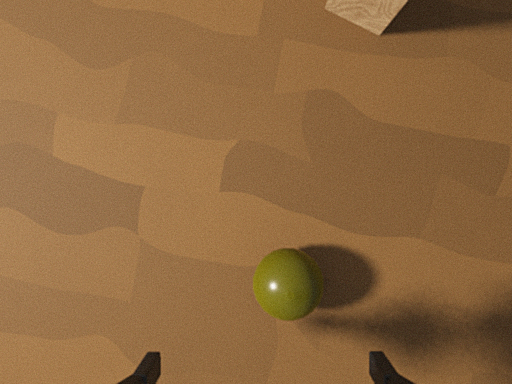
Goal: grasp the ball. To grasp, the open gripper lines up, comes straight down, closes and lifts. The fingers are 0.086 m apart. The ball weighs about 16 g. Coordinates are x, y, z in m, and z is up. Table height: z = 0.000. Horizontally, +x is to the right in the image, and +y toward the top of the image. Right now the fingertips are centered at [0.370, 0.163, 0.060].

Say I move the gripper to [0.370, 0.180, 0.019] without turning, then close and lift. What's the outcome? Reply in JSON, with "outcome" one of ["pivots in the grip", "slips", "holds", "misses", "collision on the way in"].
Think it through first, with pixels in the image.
Open fingertips: [184, 290] and [346, 289]
Their height above the table: 0.019 m
Way in: clear.
The fingers overlap it by 0.018 m from their tips.
Width at the pads: 0.036 m
Once gripped, the pads press on it about 10° from head-on.
Weight: about 16 g
Center of mass: [288, 283], 0.003 m horizontally from the middle of where it's gripped
The pads can hold that.
Answer: {"outcome": "holds"}
